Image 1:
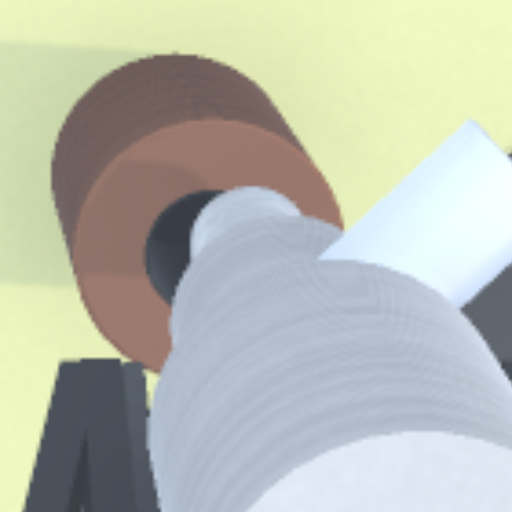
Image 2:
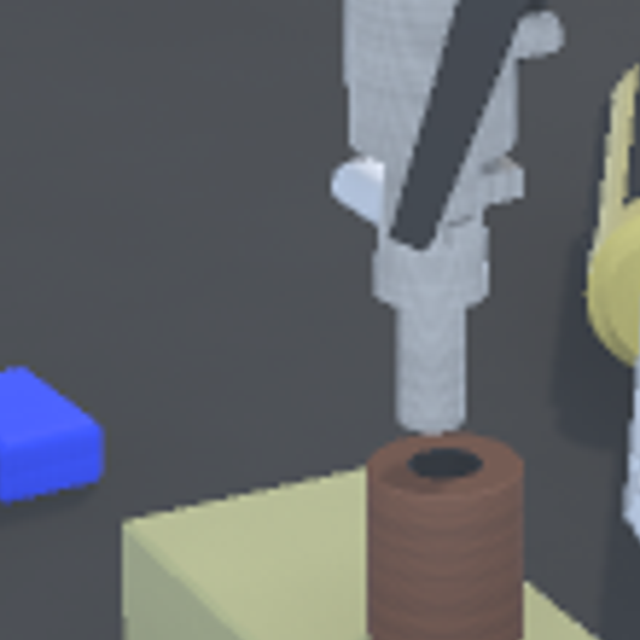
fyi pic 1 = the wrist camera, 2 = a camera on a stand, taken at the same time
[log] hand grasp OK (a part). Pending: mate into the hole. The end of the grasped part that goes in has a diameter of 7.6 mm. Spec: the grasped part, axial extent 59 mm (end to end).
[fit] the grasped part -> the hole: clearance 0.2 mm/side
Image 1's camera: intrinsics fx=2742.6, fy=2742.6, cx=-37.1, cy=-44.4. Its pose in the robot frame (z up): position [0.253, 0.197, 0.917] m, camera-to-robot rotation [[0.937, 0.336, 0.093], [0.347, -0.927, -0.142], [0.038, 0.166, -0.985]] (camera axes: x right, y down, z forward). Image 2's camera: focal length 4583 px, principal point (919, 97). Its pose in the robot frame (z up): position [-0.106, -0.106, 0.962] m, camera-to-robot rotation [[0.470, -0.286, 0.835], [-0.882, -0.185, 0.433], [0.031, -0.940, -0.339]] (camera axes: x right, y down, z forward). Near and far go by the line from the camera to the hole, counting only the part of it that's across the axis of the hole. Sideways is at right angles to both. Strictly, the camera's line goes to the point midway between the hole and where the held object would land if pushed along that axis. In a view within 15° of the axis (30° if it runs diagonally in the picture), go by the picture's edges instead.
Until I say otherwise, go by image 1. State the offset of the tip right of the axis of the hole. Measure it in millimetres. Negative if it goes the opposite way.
+2.5
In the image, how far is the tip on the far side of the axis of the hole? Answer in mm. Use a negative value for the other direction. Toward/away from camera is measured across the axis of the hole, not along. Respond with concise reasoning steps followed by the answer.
Image 1: tip at (249, 243), hole at (210, 254)
Image 2: tip at (431, 418), hole at (444, 463)
Let g be the gap along the axis, d the offset away from image 1's camera, and s the offset to the right in image 1
s ≈ 2.5 mm
In image 1 it looks 0.4 mm out along the axis: 0.3 g + 0.95 d - 0.02 s = 0.4
In image 2 it looks 5.1 mm out along the axis: 0.91 g + 0.09 d + 0.4 s = 5.1
Solving: g = 4.6 mm, d = -1.0 mm
Final answer: -1.0
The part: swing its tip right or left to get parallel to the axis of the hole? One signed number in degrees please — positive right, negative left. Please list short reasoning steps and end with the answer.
Tip at (249, 243)
30 mm back along its center line: (315, 403)
If it were straight, that would be at (330, 397)
The difference has a component of 15.5 px left
At about 19.08 px/mm, that's 15.5 / 19.08 = 0.8 mm
Its tail end leans asin(0.8 / 30) = 2° that way, so its tip points right
Final answer: -2
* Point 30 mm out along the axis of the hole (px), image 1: (281, 405)
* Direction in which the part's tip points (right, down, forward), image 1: [-0.01, -0.18, 0.98]
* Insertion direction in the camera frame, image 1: [-0.04, -0.17, 0.99]
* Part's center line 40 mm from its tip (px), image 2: (431, 90)
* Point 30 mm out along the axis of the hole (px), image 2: (443, 217)
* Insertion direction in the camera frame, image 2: [-0.03, 0.94, 0.34]
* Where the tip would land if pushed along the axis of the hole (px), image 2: (431, 455)
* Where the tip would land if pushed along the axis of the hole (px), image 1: (239, 224)
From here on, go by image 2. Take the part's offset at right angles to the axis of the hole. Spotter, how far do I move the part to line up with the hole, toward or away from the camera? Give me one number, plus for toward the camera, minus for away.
+2.3 mm
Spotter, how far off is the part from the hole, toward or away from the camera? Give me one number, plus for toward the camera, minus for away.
-2.3 mm
